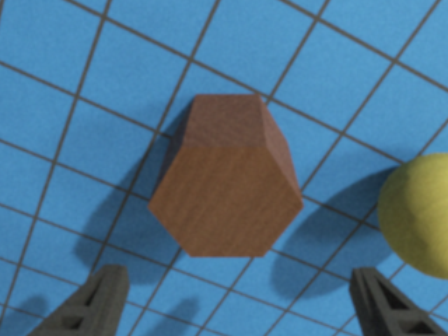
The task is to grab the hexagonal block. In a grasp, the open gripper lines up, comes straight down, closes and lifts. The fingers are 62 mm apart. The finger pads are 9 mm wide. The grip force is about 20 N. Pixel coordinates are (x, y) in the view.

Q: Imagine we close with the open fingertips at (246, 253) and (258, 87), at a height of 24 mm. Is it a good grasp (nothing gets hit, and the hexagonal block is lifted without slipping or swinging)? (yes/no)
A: yes
